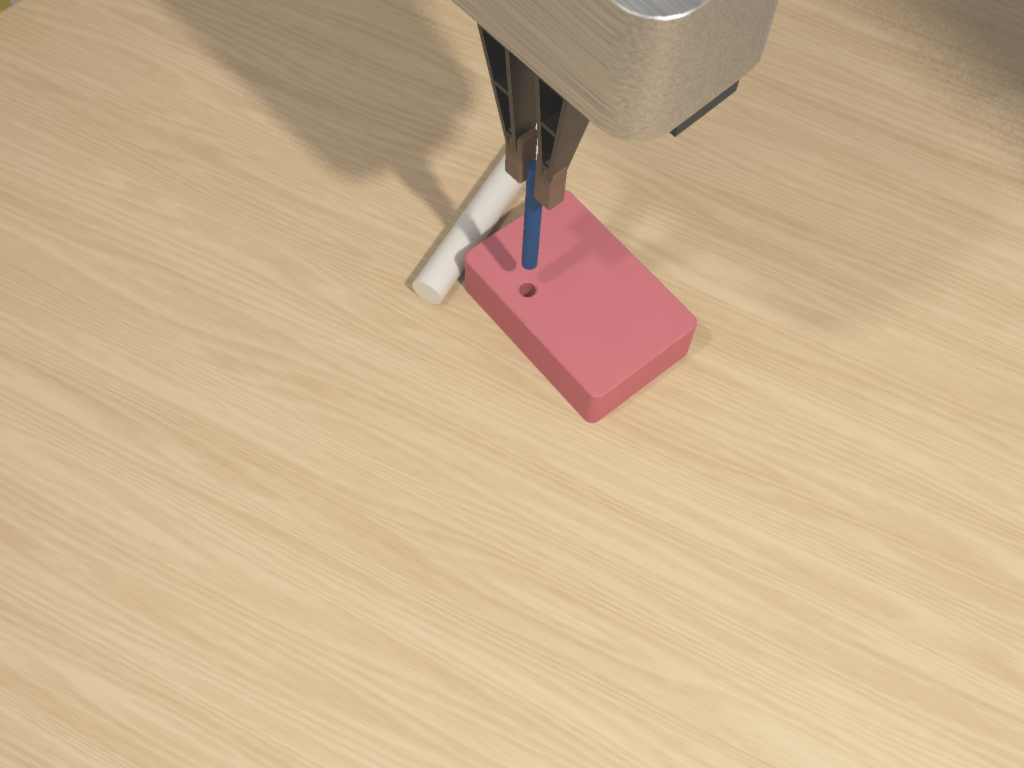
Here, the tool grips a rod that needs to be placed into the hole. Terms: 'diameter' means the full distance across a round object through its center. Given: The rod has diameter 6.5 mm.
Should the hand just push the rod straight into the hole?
Yes. It's lined up and straight, so slide it straight in.

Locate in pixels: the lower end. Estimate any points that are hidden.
[529, 263]

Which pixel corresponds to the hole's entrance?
[527, 288]

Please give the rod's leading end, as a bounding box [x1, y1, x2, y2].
[522, 258, 535, 269]

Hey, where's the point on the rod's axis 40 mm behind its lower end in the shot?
[533, 205]

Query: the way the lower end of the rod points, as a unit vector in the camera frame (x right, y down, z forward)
[-0.03, 0.45, 0.89]

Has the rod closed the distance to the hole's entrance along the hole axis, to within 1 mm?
No

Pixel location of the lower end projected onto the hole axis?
[529, 263]

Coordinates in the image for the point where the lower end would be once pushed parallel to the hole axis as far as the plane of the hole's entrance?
[527, 288]

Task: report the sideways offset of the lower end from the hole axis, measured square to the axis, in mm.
0.0 mm
